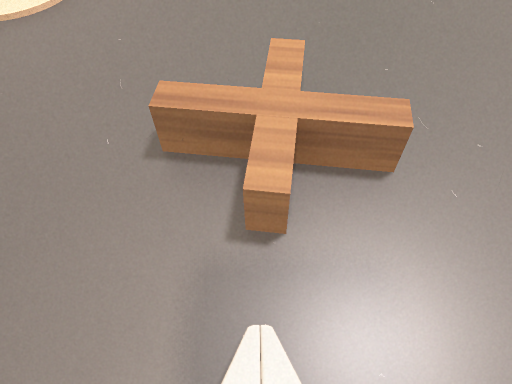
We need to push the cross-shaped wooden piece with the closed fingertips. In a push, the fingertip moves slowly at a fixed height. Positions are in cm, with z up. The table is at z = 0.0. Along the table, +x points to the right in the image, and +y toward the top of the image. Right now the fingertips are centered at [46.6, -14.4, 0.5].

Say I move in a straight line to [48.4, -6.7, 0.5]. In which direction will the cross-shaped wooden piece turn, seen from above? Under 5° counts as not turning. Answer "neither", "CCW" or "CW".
CCW
